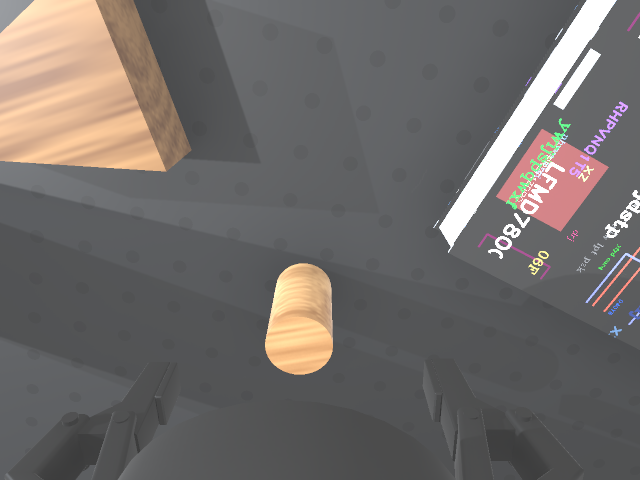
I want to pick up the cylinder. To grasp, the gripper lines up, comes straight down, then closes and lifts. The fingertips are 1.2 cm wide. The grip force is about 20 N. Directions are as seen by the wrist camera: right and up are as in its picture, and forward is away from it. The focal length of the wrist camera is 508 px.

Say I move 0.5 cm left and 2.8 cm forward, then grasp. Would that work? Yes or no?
No

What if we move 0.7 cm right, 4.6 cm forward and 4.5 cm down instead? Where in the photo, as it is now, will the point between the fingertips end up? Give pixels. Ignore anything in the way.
(320, 448)

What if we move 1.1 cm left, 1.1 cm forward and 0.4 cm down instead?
(272, 376)

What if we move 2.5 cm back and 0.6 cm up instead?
(298, 375)

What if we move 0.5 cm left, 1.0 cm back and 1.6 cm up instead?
(286, 333)

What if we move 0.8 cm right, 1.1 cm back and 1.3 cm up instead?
(325, 343)

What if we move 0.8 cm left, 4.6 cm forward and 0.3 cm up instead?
(287, 339)

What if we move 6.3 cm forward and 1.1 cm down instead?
(305, 361)
